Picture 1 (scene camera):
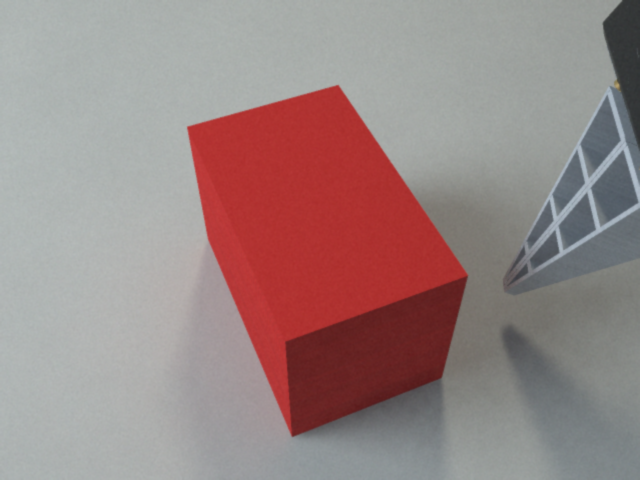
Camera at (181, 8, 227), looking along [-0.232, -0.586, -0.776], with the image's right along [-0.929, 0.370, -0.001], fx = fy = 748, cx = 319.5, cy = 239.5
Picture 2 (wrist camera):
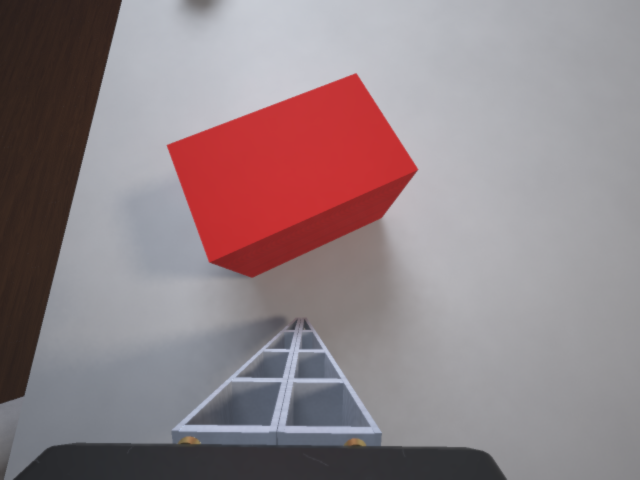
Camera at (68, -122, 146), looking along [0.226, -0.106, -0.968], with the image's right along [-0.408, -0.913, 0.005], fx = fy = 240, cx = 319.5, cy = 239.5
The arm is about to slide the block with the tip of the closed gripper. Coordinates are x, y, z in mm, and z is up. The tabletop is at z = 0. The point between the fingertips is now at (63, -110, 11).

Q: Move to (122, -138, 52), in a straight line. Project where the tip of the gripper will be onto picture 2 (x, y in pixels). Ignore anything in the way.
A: (301, 171)

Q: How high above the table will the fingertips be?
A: 52 mm

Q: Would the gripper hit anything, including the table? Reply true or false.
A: true
